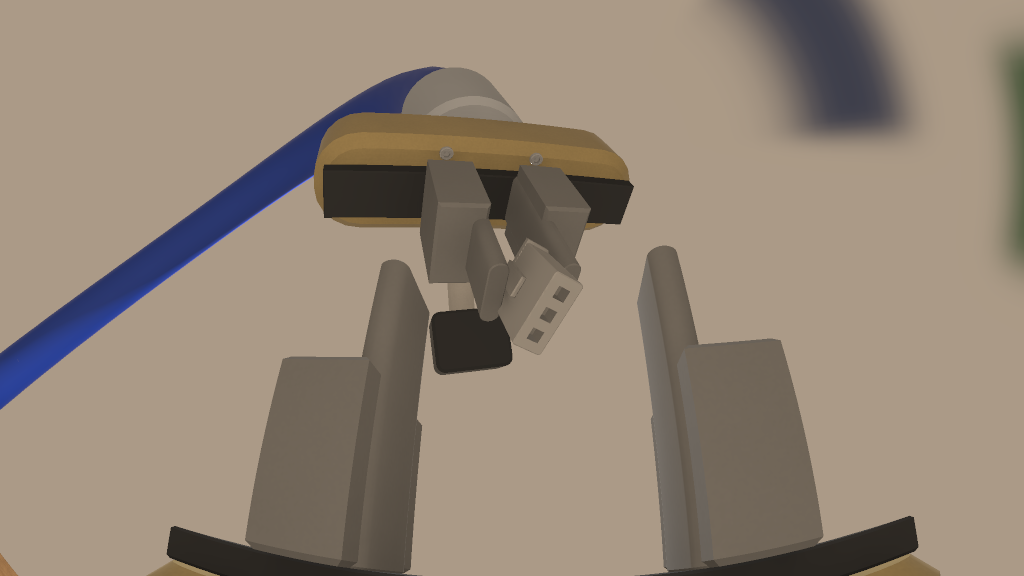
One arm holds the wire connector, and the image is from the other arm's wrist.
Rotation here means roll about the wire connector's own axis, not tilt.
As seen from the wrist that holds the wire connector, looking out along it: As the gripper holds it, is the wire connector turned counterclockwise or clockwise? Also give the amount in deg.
Counterclockwise, 26.0°

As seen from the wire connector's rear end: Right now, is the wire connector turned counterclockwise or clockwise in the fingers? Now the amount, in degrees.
Counterclockwise, 26.0°

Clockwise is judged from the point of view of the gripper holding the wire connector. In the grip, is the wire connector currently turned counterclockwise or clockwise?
Counterclockwise
